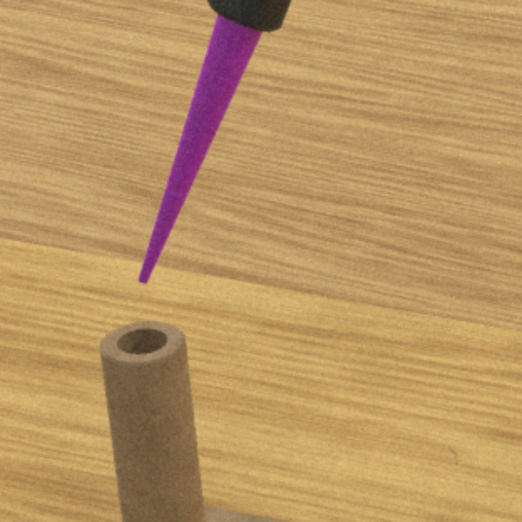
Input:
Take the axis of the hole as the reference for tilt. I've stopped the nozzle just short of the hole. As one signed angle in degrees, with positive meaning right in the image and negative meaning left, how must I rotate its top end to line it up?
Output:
-26°
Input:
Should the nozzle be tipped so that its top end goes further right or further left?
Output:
left
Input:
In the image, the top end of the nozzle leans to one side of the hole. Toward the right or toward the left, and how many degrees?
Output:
Toward the right, 26°
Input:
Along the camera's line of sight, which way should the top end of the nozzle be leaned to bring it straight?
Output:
Toward the camera
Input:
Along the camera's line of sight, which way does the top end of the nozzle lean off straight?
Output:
Away from the camera
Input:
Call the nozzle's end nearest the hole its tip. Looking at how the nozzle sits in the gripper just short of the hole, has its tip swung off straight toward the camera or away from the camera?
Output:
Its tip has swung 9° toward the camera.
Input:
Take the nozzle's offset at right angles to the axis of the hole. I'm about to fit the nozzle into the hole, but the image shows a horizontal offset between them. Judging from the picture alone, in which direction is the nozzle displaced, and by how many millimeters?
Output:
Right, 1.2 mm.
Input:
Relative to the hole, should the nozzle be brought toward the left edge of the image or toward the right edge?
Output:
It should be brought toward the left edge.
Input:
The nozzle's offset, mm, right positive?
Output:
1.2 mm
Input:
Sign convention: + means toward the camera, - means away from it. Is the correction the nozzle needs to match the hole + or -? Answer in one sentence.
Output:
The correction is +.
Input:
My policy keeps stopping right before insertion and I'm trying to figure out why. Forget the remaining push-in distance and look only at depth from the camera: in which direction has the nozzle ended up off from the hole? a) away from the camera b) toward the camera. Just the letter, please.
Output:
a
